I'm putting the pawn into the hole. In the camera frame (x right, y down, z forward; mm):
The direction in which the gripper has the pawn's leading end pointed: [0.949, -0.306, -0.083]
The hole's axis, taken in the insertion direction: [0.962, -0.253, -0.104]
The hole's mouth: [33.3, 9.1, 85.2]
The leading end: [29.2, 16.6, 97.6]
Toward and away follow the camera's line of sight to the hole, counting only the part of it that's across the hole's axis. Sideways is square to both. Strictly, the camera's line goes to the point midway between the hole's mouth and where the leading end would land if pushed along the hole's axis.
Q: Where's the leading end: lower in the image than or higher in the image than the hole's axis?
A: lower
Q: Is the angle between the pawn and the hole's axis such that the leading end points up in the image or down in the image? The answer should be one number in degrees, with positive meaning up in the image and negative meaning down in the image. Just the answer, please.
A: 3
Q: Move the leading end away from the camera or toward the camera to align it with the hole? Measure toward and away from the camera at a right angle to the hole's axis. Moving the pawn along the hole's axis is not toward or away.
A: toward
